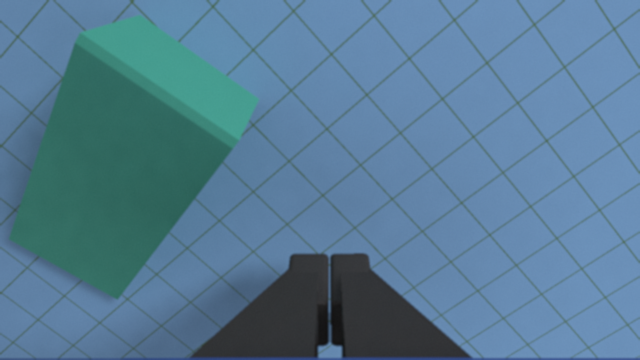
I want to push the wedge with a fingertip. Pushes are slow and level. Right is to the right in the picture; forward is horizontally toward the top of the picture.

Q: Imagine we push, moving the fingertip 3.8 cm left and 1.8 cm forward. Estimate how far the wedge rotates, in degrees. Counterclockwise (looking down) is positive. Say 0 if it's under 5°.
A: -20
